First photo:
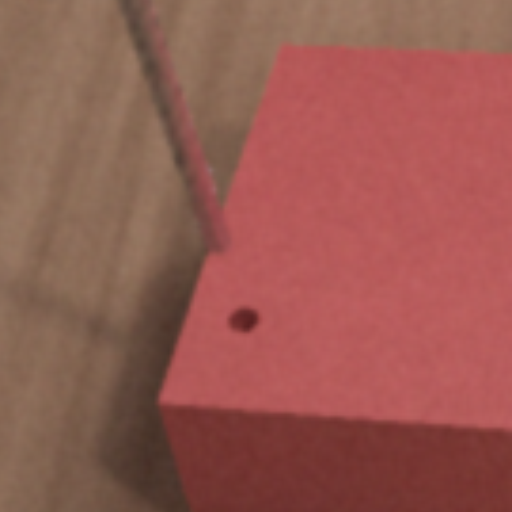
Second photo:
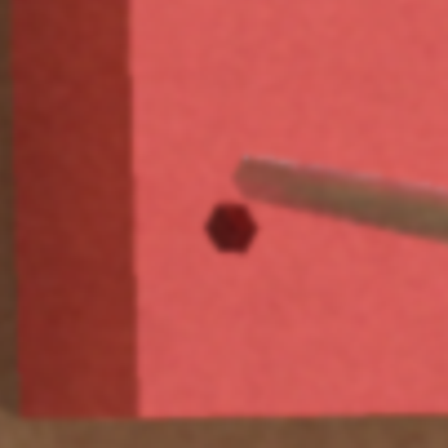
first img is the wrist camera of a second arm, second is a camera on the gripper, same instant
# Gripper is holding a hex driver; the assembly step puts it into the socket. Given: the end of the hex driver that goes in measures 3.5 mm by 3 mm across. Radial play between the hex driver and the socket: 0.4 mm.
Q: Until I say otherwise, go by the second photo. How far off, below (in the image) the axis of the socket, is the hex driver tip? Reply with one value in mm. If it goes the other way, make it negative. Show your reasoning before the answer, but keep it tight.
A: Tip at [253, 177], socket at [231, 228]
Gap along the axis ≈ 9.8 mm
Pushed straight in, it lands at [203, 187]
Its miss has a component of 45.2 px up in the image
Scale that way ≈ 13.54 px/mm
Offset = 45.2 / 13.54 = 3.3 mm
Answer: -3.3

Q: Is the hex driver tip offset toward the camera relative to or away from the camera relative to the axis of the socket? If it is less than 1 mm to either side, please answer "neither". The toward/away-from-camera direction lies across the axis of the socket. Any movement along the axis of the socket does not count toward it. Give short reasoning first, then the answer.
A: The second photo: tip at [253, 177], socket at [231, 228]
The first photo: tip at [219, 244], socket at [243, 319]
Let g be the gap along the axis, d the offset away from the second photo's camera, and s the offset downward in the second photo
s ≈ -3.3 mm
In the second photo it looks 2.2 mm out along the axis: 0.37 g + 0.93 d + 0.02 s = 2.2
In the first photo it looks 9.4 mm out along the axis: 0.7 g - 0.15 d - 0.7 s = 9.4
Solving: g = 9.8 mm, d = -1.5 mm
Answer: Toward

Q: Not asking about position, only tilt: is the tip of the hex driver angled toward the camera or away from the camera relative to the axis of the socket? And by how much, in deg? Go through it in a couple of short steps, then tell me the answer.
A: Tip at [253, 177]
20 mm back along its center line: [365, 200]
If it were straight, that would be at [368, 155]
The difference has a component of 10.5 px toward the camera
At about 14.0 px/mm, that's 10.5 / 14.0 = 0.8 mm
Its tail end leans asin(0.8 / 20) = 2° that way, so its tip points away from the camera
Answer: 2° away

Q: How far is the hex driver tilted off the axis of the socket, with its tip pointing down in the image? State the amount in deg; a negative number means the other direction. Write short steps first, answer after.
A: Tip at [253, 177]
20 mm back along its center line: [365, 200]
If it were straight, that would be at [368, 155]
The difference has a component of 43.9 px down in the image
At about 15.22 px/mm, that's 43.9 / 15.22 = 2.9 mm
Its tail end leans asin(2.9 / 20) = 8° that way, so its tip points up in the image
Answer: -8
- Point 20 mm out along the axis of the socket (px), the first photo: [215, 201]
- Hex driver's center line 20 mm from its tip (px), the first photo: [182, 139]
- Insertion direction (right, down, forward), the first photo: [0.05, 0.70, 0.71]
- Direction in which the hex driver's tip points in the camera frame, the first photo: [0.07, 0.59, 0.81]
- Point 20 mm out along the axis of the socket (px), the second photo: [339, 210]
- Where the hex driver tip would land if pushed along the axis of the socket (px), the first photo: [233, 300]
